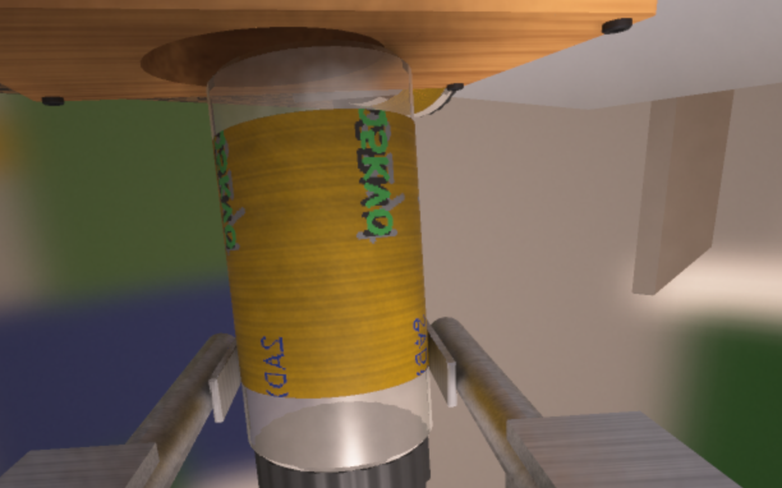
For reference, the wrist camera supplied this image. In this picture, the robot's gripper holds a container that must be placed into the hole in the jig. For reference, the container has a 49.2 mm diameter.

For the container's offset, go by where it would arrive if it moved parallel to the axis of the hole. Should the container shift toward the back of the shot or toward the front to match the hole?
Toward the front

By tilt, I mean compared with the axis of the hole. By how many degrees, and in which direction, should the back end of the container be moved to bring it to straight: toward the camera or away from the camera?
7°, away from the camera

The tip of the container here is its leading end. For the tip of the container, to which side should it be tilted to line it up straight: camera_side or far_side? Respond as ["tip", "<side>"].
["tip", "camera_side"]

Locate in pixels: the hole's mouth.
(266, 63)

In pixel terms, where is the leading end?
(308, 79)

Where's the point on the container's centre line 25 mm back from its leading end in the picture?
(318, 184)

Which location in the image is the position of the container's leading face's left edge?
(215, 86)

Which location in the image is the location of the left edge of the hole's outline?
(146, 72)

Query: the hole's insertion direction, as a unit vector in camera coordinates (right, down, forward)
[-0.08, -0.96, -0.28]

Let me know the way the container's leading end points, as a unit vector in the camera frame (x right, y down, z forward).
[-0.09, -0.99, -0.15]

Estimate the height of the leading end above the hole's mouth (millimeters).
3

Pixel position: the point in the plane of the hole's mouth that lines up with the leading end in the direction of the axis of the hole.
(307, 65)

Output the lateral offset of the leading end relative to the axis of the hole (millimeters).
11
